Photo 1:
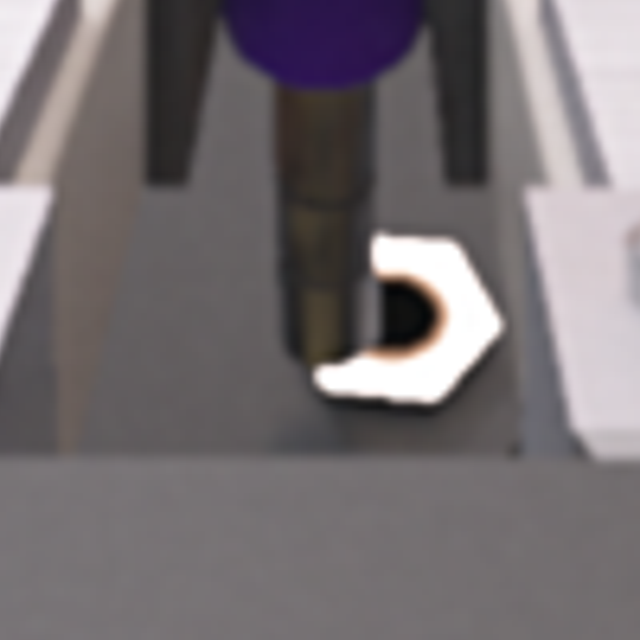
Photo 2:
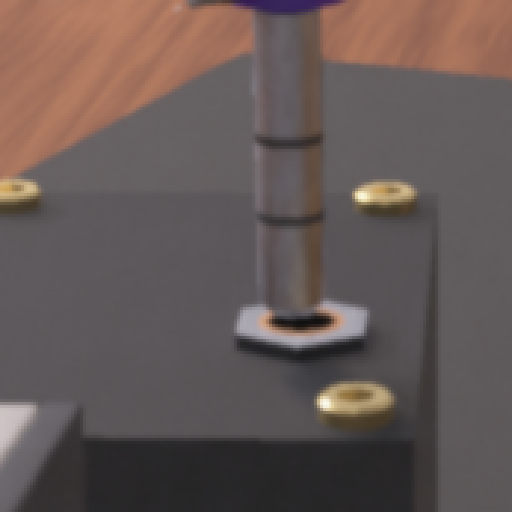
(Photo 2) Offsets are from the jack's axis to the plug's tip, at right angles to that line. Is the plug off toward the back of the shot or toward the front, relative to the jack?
Toward the front
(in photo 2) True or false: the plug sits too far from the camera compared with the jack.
False
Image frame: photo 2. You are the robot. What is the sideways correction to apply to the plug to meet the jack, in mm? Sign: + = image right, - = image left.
+0.9 mm
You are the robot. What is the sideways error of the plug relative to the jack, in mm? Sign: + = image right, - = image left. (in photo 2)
-0.9 mm
